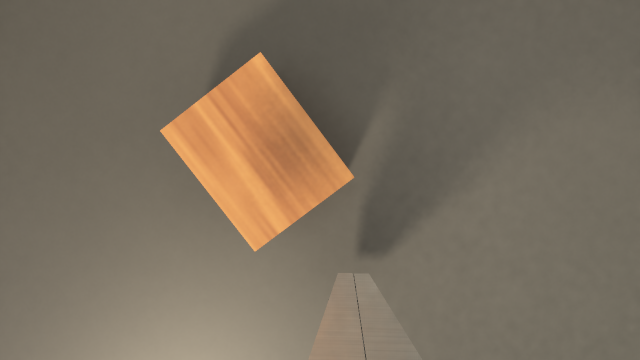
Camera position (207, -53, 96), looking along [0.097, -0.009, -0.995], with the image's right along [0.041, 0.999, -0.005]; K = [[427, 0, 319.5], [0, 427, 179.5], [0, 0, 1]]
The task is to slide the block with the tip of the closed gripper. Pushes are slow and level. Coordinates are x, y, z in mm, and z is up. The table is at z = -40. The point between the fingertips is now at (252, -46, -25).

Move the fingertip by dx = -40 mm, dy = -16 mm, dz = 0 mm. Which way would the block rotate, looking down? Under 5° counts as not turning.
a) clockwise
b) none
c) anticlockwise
c

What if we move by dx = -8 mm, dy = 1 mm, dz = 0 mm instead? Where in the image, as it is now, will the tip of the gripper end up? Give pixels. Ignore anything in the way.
(354, 267)

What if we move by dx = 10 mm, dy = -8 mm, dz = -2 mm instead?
(327, 322)
